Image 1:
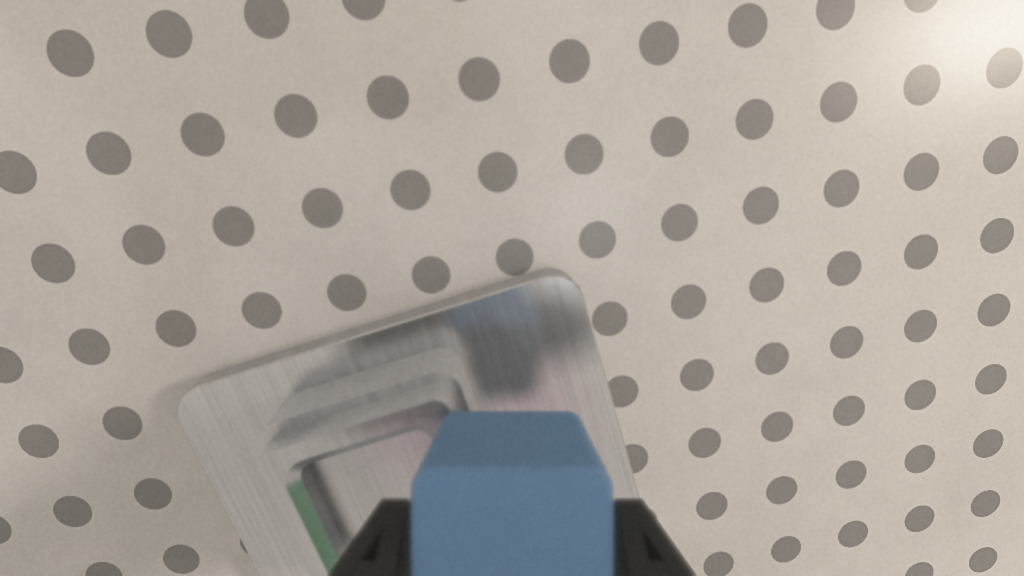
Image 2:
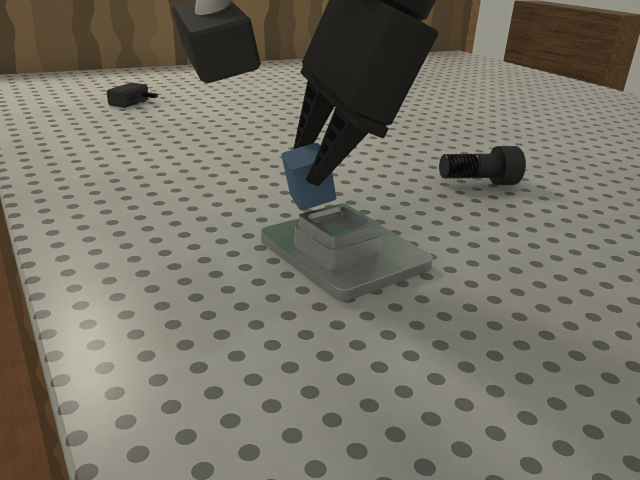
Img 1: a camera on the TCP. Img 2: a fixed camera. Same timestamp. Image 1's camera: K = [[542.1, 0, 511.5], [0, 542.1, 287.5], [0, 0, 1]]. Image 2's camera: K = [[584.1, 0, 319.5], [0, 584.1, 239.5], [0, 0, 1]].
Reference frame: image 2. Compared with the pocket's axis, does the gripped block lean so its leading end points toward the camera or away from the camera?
away

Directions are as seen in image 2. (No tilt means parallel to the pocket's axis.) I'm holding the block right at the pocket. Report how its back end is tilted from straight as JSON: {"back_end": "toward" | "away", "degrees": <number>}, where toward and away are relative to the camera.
{"back_end": "toward", "degrees": 9.4}

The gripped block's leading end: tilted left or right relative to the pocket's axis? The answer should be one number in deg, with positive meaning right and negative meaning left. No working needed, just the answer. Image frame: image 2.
+11.5

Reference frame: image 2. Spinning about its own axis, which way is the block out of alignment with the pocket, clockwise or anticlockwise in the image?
It's out clockwise.

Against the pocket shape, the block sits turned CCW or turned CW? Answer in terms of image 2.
CW

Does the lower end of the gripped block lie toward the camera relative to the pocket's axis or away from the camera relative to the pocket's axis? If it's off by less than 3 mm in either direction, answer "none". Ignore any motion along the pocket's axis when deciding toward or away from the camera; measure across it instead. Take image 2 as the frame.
away
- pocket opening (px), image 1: [383, 510]
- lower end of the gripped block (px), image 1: [512, 480]
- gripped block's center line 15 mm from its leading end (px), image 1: [512, 520]
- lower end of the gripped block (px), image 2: [312, 196]
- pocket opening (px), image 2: [338, 219]
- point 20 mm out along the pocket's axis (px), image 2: [341, 186]
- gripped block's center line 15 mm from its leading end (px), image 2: [308, 174]
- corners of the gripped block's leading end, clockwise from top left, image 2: [289, 193], [324, 182], [337, 199], [300, 211]
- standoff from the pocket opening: 6 mm
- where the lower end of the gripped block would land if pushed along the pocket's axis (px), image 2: [312, 205]
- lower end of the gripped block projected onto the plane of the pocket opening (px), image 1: [509, 461]
